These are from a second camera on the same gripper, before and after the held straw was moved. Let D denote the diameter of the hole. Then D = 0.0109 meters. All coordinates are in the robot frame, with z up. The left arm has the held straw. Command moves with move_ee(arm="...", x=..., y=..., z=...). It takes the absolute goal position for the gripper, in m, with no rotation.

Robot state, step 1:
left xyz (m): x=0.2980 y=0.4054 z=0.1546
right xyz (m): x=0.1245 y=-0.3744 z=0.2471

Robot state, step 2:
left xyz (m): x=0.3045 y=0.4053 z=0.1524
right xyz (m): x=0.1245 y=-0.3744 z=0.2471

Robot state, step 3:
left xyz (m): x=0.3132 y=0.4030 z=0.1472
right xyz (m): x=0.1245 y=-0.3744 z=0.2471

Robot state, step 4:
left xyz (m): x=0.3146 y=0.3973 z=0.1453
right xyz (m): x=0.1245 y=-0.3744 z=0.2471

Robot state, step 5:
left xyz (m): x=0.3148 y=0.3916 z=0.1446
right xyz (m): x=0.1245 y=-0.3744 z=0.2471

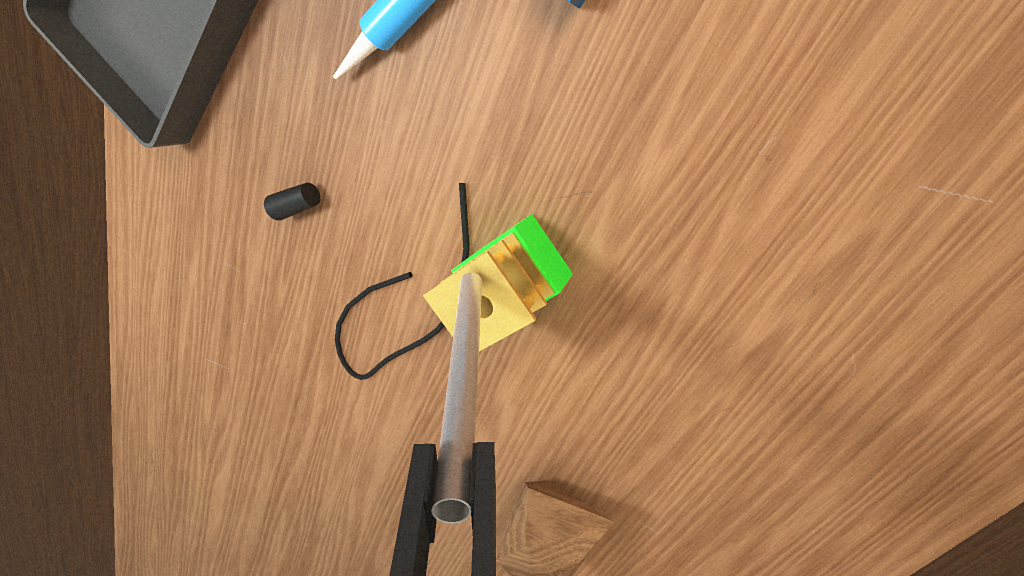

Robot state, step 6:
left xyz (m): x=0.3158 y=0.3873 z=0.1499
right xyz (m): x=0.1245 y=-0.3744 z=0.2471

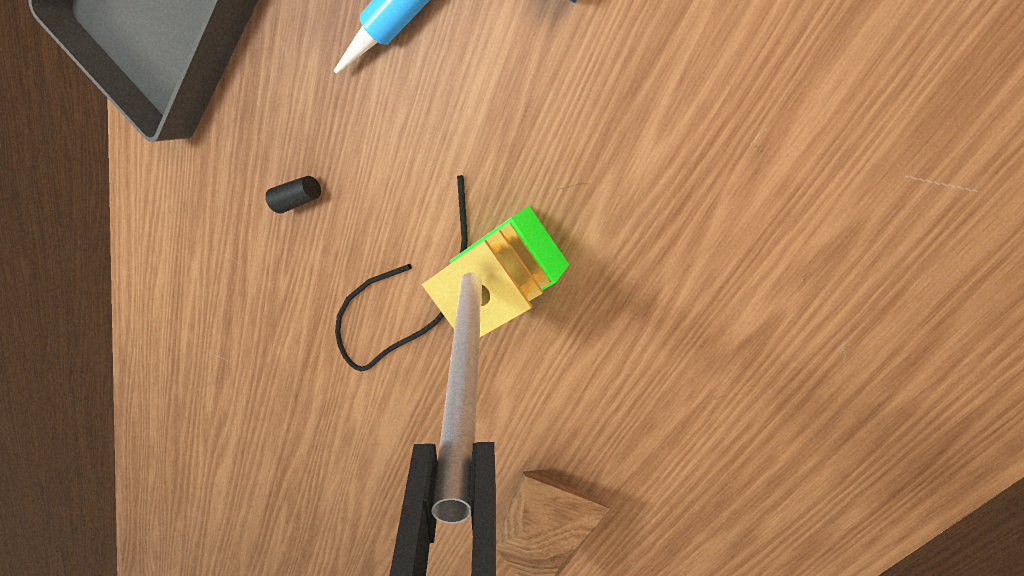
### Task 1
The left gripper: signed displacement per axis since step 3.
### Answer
x=0.0026 y=-0.0157 z=0.0027
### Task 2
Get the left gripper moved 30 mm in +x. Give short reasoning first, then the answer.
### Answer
Now at x=0.3158 y=0.3873 z=0.1499
Move by x=0.0300 y=0.0000 z=0.0000
x: 0.3158 + 0.0300 = 0.3458
y: 0.3873 + 0.0000 = 0.3873
z: 0.1499 + 0.0000 = 0.1499
Answer: move_ee(arm="left", x=0.3458, y=0.3873, z=0.1499)
